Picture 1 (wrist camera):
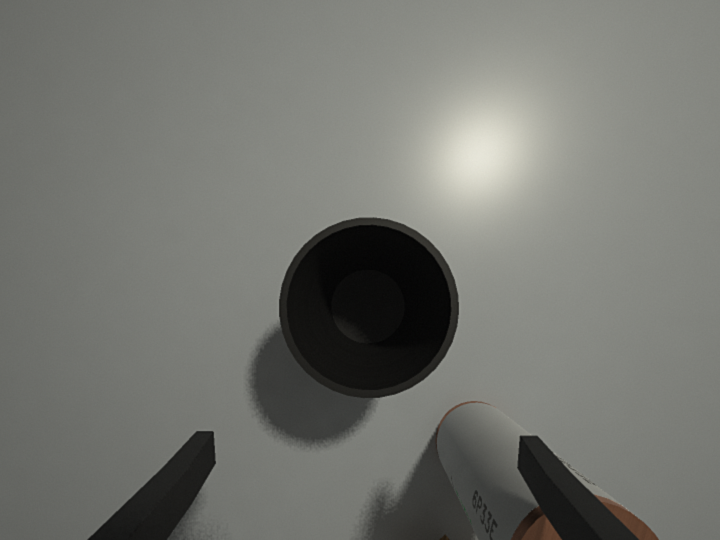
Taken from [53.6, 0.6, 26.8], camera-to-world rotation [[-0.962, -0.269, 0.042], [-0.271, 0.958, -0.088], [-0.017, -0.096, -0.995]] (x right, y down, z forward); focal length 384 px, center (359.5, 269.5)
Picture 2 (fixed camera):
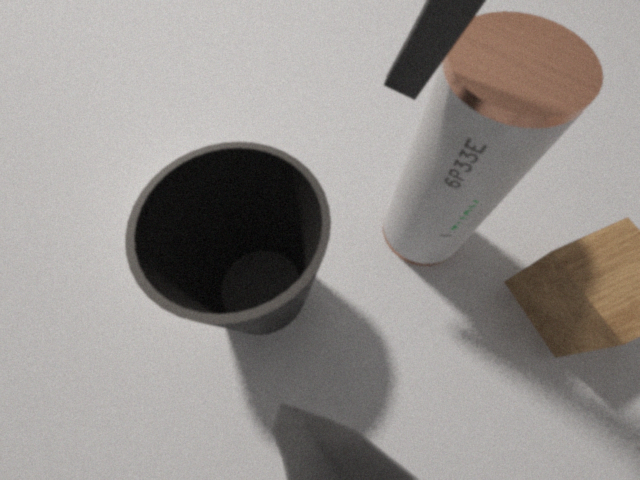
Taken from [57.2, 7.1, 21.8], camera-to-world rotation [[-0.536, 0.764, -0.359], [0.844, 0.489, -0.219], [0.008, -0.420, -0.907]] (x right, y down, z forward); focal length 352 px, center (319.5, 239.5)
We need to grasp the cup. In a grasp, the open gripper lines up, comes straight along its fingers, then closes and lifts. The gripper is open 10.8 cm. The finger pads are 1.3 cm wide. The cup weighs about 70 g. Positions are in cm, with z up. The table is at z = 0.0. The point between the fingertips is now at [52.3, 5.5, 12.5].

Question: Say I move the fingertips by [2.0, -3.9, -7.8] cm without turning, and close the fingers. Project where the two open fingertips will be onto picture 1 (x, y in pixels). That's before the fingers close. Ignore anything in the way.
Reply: [255, 319] and [445, 320]

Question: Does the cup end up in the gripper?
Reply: Yes.

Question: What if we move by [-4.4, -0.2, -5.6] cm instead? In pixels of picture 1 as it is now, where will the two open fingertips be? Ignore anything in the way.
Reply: [343, 428] and [561, 431]

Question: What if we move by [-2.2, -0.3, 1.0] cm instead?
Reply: [267, 469] and [598, 474]

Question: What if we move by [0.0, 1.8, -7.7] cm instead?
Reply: [259, 430] and [455, 433]

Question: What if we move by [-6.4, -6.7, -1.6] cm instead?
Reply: [429, 315] and [698, 317]
